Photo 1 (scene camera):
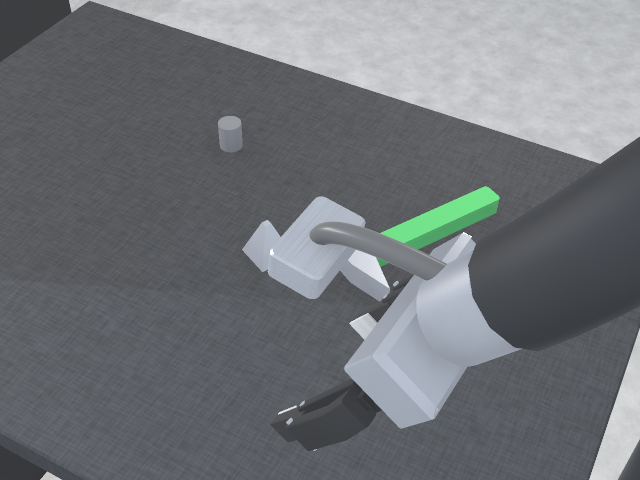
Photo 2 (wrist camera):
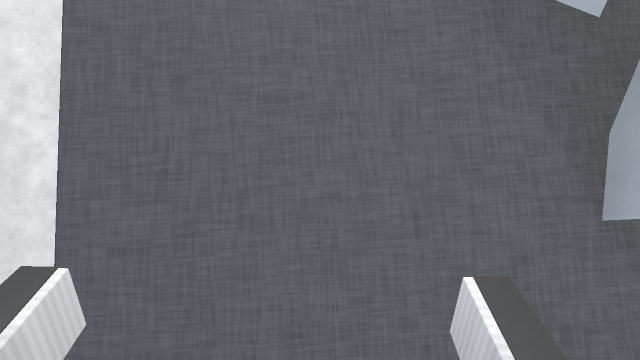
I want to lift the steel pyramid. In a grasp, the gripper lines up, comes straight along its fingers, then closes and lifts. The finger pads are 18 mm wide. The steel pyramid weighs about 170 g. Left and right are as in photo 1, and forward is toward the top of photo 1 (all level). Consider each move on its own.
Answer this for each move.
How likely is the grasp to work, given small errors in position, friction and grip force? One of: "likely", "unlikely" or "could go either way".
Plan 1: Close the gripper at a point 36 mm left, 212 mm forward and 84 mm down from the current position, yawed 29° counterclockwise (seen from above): unlikely
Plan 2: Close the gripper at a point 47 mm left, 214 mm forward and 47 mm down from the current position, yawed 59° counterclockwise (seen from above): unlikely
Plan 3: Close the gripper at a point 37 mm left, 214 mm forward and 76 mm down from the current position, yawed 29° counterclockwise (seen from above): unlikely
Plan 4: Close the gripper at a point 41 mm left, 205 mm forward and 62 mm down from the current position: unlikely
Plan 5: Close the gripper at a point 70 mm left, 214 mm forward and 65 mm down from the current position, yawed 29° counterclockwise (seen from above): unlikely
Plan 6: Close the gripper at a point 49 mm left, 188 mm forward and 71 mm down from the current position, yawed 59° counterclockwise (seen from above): likely
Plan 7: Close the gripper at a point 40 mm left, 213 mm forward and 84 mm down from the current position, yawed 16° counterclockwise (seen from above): unlikely
